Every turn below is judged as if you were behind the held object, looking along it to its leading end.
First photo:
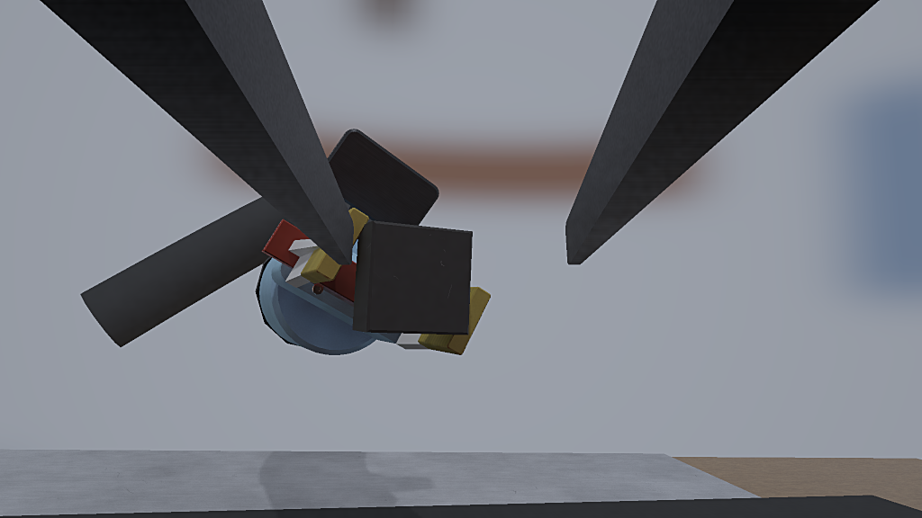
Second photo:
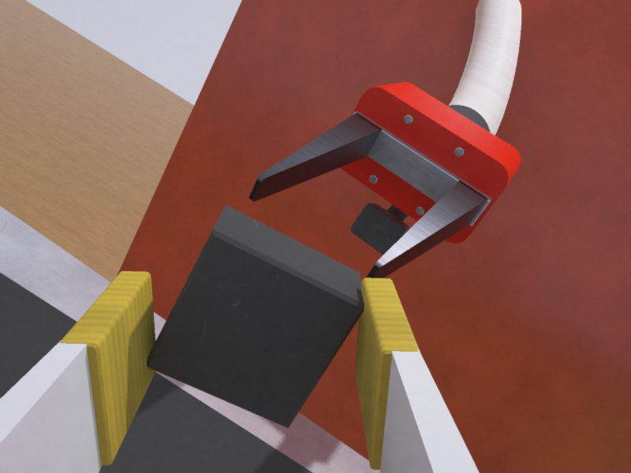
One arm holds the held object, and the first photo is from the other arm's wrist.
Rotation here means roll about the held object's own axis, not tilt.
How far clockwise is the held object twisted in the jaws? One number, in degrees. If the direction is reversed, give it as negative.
26.5

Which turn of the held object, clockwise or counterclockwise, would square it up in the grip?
counterclockwise
